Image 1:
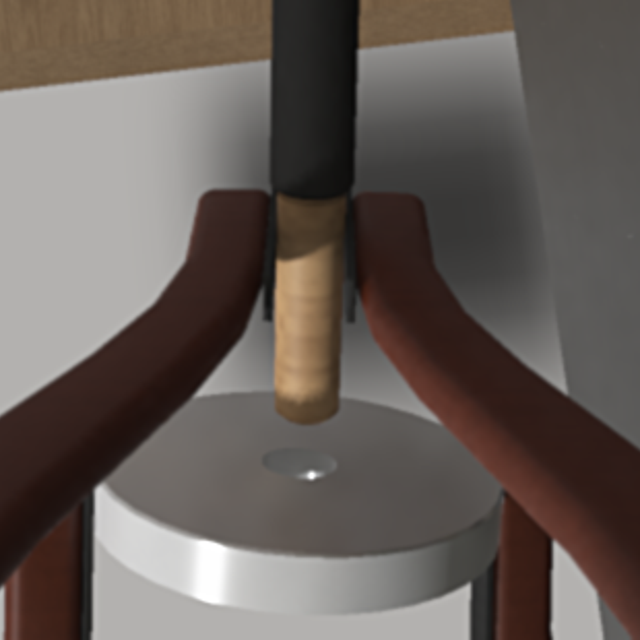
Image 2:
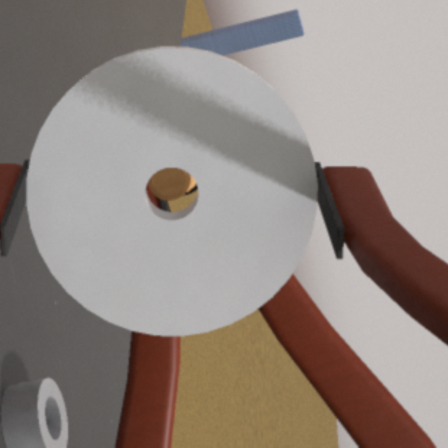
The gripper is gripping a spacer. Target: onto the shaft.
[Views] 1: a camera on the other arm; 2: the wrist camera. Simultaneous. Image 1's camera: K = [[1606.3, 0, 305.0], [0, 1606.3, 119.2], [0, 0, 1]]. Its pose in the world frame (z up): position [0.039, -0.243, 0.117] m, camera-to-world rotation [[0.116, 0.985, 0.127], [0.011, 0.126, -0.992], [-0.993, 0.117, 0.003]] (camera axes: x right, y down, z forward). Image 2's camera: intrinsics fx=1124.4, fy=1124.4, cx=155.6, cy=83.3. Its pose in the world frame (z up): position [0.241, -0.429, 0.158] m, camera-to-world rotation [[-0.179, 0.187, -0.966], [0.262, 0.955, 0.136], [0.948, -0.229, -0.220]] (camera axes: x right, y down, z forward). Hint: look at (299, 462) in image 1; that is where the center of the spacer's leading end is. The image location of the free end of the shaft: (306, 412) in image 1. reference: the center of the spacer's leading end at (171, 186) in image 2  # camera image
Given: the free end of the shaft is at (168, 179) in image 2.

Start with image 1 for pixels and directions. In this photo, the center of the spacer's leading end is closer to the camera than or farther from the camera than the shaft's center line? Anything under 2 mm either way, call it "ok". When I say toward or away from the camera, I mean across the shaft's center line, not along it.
ok
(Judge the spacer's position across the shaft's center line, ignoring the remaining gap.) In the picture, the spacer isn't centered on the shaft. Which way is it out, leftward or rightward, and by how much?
Leftward, 1 mm
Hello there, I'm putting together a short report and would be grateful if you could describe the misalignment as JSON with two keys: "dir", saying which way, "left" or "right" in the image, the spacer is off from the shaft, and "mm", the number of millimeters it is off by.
{"dir": "left", "mm": 1}
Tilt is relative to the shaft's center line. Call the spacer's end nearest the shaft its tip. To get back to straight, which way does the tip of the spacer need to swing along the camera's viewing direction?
Toward the camera
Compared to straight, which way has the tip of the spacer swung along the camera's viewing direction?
Away from the camera
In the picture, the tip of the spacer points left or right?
right
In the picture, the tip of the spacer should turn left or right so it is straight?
left
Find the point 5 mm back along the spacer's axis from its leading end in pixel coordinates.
(295, 510)
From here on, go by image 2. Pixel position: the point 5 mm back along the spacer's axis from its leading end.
(171, 193)
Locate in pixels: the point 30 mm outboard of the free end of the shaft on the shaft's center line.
(146, 191)
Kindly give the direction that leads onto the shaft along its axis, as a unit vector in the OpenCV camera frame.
[0.10, 0.04, 0.99]
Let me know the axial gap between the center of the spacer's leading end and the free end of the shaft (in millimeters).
5 mm
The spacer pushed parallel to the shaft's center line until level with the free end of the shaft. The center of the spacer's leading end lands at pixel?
(174, 184)
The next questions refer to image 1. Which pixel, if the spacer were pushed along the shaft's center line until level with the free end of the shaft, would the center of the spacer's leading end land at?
(299, 417)
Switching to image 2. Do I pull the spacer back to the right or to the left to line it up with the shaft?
left
